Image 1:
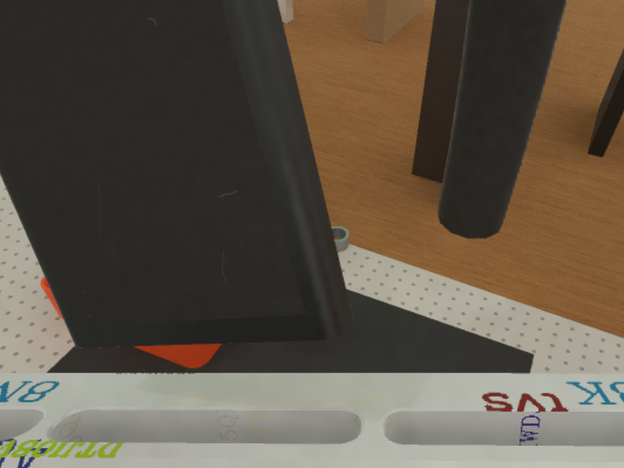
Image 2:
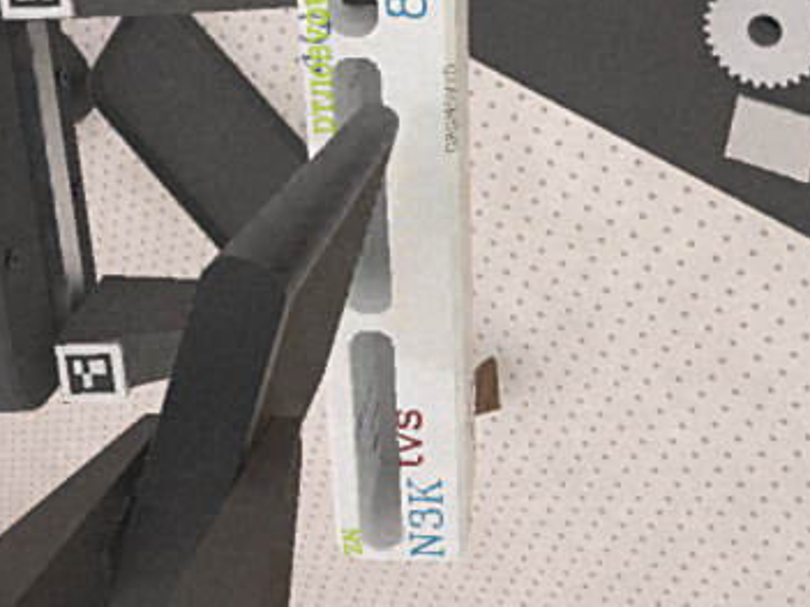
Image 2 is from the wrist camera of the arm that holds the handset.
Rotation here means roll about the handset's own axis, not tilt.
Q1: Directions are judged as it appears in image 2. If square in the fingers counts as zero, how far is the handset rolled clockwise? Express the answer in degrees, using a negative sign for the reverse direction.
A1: +17

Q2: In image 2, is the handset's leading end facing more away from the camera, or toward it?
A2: away

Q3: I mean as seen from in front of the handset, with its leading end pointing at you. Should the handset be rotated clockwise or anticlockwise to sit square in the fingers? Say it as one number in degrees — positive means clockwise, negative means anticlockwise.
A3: +17

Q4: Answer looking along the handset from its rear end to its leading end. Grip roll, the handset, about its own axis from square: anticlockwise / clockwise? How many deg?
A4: clockwise, 17°

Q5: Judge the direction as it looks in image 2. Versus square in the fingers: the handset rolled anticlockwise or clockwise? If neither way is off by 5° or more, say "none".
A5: clockwise
